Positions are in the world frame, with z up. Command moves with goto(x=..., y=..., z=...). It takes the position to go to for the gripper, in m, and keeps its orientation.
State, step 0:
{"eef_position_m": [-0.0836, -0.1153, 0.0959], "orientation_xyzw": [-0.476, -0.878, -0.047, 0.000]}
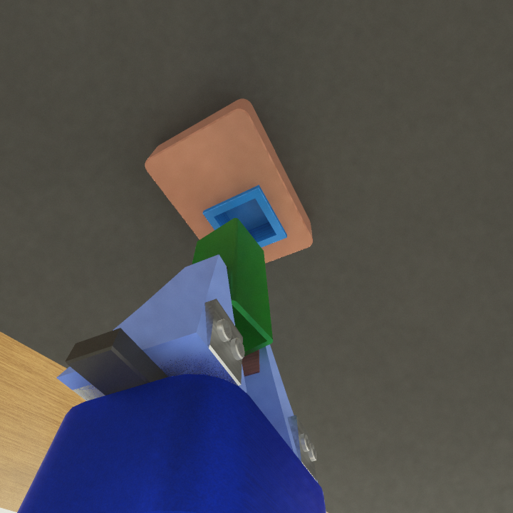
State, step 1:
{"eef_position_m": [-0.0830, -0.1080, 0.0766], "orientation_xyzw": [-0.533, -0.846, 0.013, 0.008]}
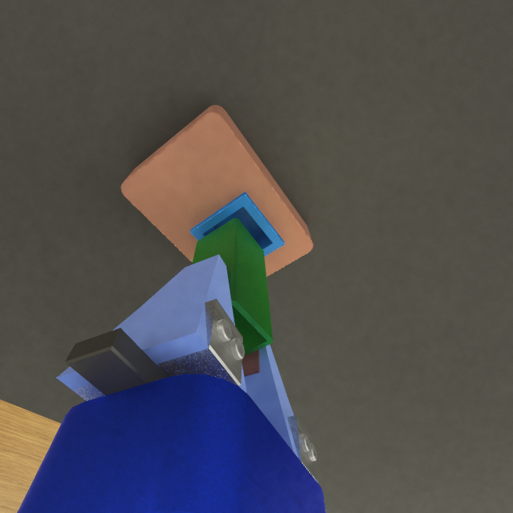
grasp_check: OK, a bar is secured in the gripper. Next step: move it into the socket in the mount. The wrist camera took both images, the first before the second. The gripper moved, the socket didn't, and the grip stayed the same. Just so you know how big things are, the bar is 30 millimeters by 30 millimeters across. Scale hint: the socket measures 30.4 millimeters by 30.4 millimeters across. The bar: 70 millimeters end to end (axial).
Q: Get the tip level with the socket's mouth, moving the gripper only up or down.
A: goto(x=-0.0830, y=-0.1080, z=0.0721)
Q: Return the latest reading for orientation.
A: [-0.533, -0.846, 0.013, 0.008]
